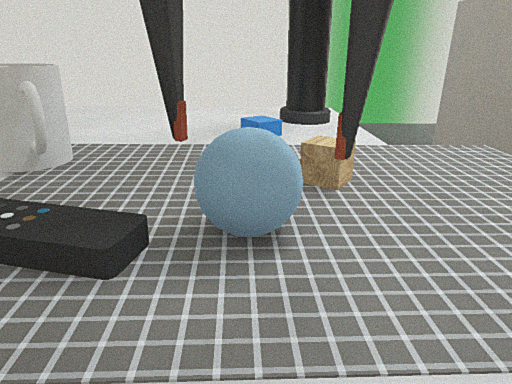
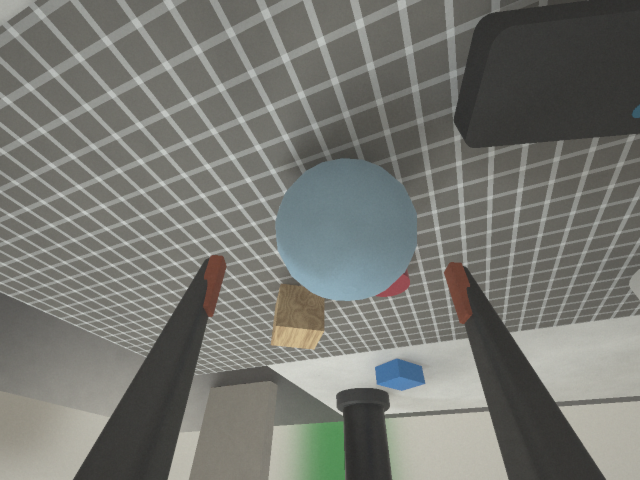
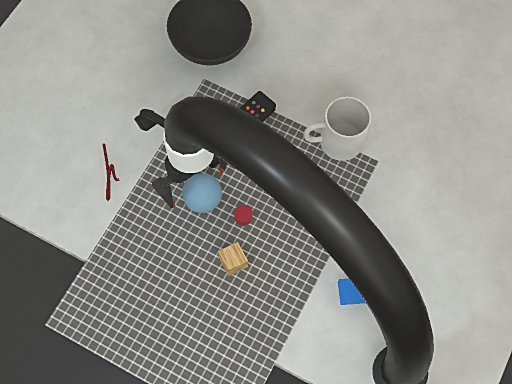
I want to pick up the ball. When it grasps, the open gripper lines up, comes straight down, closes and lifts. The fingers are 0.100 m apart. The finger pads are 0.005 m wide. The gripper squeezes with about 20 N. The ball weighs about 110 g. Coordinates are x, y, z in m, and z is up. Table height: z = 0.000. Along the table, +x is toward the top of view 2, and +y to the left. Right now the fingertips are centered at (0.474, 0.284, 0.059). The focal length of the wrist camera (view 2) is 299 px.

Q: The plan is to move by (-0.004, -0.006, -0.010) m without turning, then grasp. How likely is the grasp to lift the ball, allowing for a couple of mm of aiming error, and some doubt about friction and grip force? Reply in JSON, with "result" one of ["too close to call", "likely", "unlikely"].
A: {"result": "too close to call"}

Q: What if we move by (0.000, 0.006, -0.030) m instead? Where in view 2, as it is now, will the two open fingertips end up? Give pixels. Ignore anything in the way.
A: (227, 214) and (419, 220)

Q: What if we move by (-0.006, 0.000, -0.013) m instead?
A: (234, 246) and (435, 252)
